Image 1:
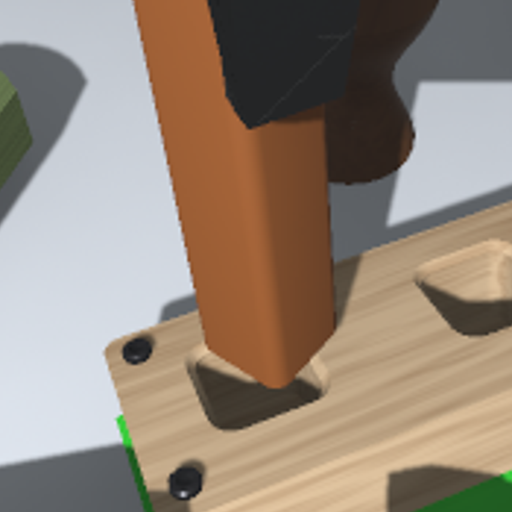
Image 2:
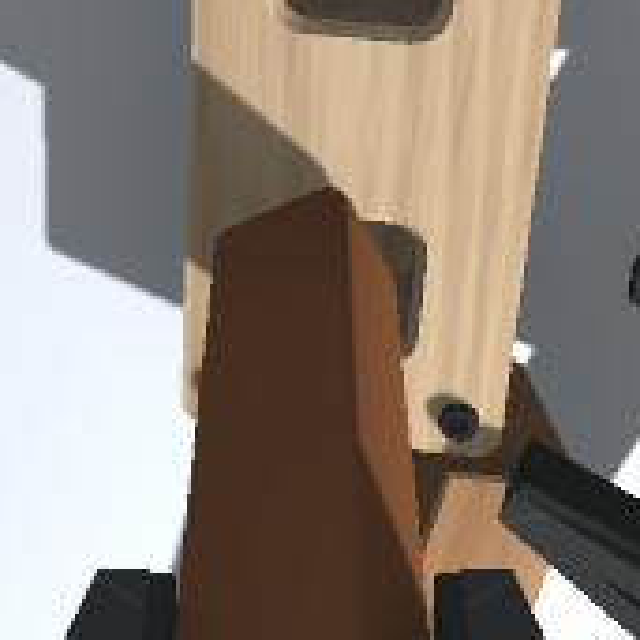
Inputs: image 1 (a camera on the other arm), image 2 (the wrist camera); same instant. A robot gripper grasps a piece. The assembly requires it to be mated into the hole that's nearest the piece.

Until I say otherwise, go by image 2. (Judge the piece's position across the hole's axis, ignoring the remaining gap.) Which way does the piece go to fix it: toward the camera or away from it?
Away from the camera, 4.1 mm.
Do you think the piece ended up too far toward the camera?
Yes
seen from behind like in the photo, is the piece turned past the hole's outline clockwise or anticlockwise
anticlockwise
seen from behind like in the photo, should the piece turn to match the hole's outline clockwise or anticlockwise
clockwise
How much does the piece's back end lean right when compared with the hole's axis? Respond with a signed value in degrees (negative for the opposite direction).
6
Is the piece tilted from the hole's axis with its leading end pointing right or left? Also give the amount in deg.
Left, 6 deg
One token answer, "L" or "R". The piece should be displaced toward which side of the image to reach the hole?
R
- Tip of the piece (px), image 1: (271, 334)
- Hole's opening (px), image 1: (256, 370)
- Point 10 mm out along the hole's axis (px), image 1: (248, 326)
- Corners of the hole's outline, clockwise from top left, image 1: (188, 353), (286, 318), (328, 388), (221, 429)
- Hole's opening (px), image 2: (336, 287)
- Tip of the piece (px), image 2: (305, 265)
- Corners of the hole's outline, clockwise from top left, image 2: (266, 215), (417, 231), (404, 358), (259, 341)
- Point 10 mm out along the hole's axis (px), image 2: (328, 334)
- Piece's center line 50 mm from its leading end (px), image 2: (305, 572)
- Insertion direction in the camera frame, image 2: [0.11, -0.39, 0.91]
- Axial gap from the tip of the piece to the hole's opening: 2.9 mm
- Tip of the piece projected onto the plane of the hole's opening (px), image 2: (307, 252)
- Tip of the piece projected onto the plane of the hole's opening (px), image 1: (273, 346)
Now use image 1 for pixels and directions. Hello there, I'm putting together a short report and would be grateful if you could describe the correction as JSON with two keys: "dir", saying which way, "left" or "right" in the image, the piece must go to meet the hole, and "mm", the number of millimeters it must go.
{"dir": "left", "mm": 3.5}
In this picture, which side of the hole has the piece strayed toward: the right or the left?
It has strayed toward the right.
